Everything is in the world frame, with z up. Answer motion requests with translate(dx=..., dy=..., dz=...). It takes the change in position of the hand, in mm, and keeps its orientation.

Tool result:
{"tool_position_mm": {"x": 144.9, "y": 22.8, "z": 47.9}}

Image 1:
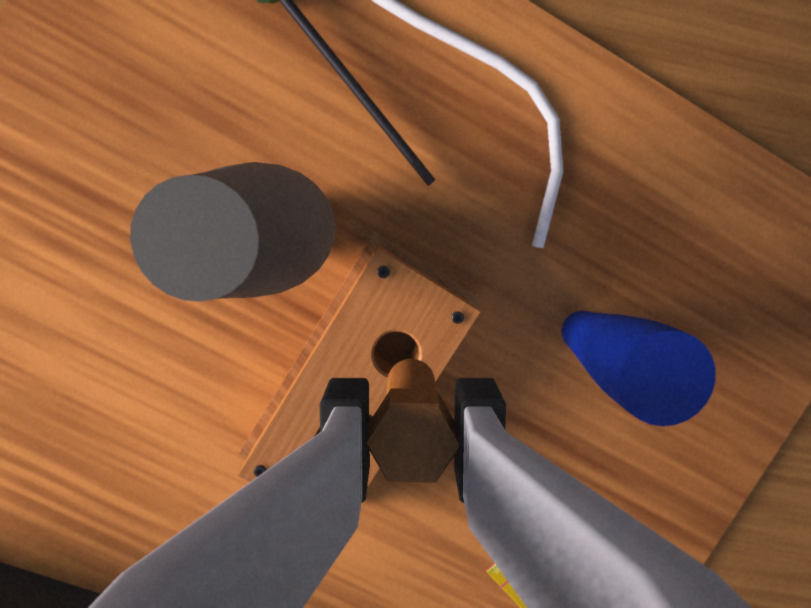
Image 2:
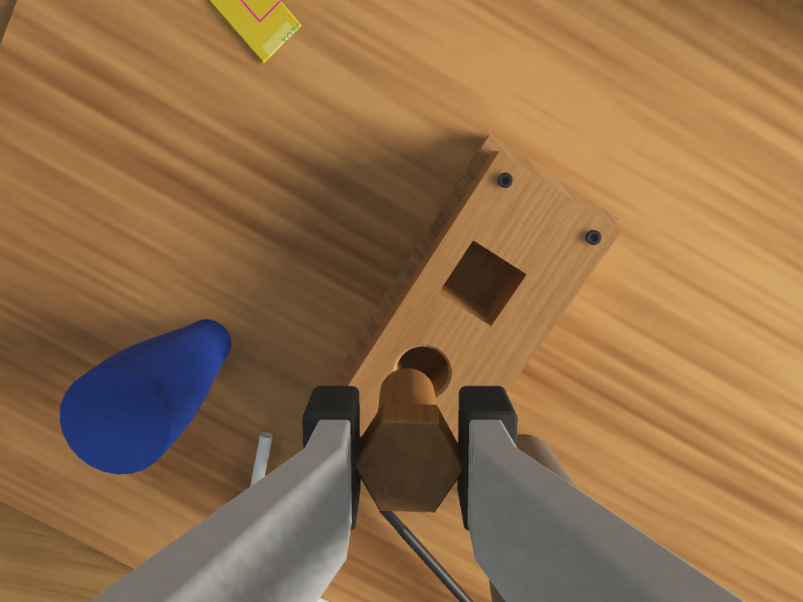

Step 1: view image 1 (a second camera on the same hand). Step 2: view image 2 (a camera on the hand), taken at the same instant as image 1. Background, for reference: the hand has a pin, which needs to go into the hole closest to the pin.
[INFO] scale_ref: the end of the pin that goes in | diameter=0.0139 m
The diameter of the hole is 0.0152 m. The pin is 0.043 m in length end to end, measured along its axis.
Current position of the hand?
{"x": 144.9, "y": 22.8, "z": 47.9}
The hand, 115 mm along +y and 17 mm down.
translate(dx=0.0, dy=115.0, dz=-17.0)
